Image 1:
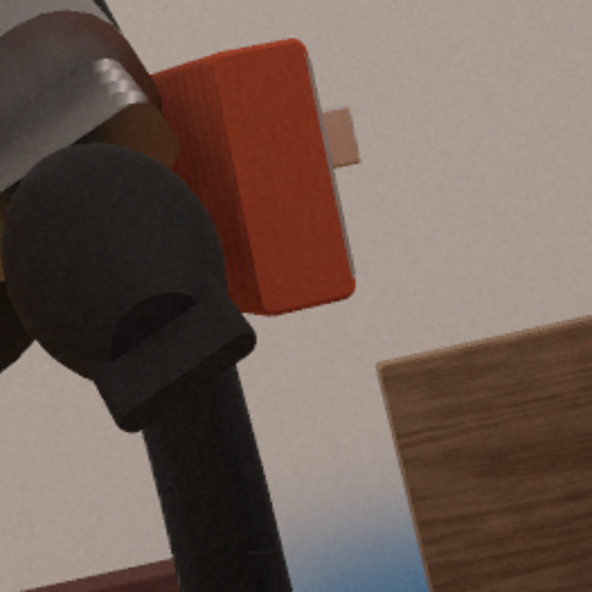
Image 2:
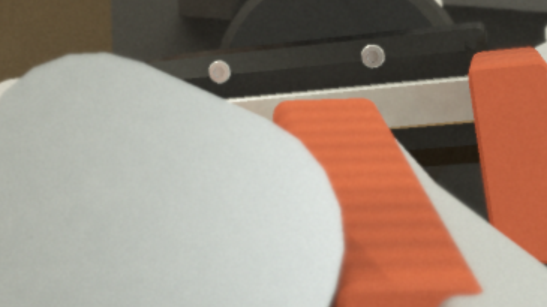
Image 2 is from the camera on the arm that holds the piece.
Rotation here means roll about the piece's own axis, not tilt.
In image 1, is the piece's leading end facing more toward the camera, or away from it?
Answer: Toward

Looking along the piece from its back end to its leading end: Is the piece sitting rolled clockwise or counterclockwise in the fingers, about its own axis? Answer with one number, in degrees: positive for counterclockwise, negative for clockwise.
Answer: -26

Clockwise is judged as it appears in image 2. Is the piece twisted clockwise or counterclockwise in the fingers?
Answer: Clockwise
